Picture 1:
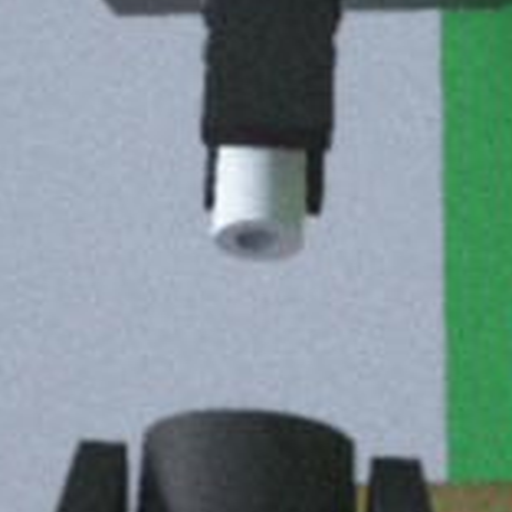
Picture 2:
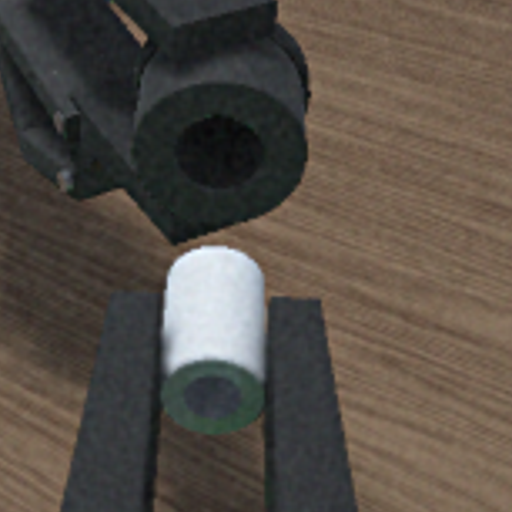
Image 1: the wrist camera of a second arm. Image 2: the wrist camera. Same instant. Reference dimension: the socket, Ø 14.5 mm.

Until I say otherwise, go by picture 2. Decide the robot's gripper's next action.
It's lined up and straight, so push it straight in.
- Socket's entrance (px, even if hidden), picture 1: (249, 443)
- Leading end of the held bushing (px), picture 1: (258, 241)
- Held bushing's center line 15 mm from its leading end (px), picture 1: (262, 157)
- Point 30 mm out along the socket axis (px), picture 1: (258, 248)
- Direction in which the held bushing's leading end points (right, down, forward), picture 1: [-0.06, 0.85, -0.52]
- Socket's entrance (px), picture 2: (219, 155)
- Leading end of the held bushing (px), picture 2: (215, 285)
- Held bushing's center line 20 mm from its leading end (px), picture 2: (212, 395)
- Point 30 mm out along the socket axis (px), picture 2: (215, 279)
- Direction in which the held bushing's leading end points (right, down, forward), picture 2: [0.04, -0.47, 0.88]
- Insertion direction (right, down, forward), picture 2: [0.04, -0.47, 0.88]
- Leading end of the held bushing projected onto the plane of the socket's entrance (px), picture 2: (219, 155)
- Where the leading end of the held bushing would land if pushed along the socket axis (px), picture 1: (249, 443)
